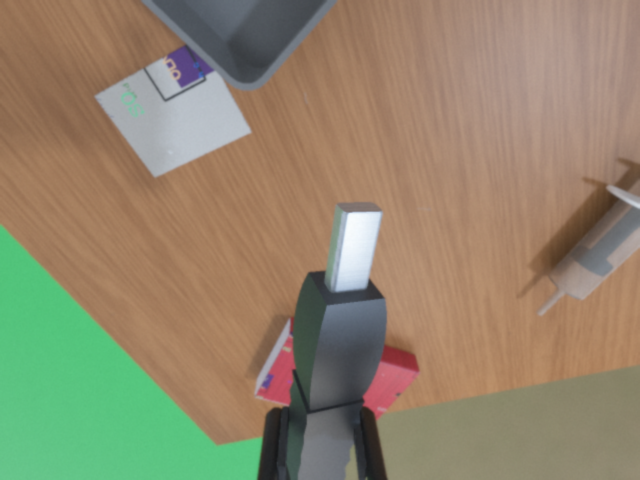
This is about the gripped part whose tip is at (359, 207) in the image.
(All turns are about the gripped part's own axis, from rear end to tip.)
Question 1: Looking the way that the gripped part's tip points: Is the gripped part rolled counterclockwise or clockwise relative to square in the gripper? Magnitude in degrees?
18° clockwise
